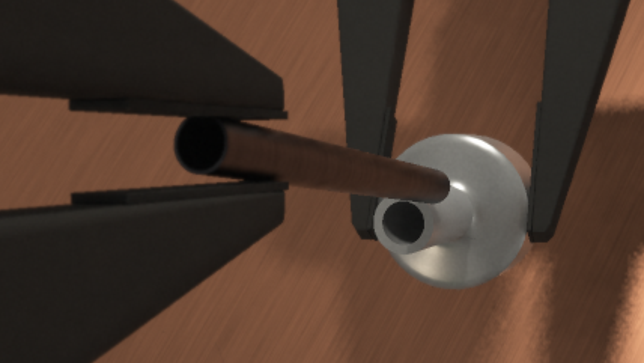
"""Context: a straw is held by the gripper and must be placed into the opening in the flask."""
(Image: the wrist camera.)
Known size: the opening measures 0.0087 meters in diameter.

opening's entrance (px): (403, 223)
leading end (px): (433, 186)
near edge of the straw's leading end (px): (450, 183)
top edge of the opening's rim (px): (399, 201)
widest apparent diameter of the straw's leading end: 35 px
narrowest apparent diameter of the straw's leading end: 33 px
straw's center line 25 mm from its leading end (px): (392, 178)
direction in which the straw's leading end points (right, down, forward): [0.39, 0.04, 0.92]
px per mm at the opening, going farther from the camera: 4.9
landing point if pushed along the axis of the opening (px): (434, 186)
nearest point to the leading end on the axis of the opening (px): (401, 223)
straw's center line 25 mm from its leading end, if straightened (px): (391, 192)

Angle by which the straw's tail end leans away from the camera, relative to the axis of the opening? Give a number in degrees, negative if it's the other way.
-1

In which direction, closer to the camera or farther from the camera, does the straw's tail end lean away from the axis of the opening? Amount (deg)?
1° closer

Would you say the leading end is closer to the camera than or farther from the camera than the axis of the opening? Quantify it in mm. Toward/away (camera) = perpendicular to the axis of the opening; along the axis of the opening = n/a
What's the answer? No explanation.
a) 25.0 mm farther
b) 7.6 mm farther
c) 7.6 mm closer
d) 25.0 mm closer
c

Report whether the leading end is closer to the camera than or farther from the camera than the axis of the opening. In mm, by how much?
7.6 mm closer

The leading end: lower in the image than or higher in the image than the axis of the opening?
higher

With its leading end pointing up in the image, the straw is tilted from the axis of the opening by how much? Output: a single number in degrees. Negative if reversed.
-5
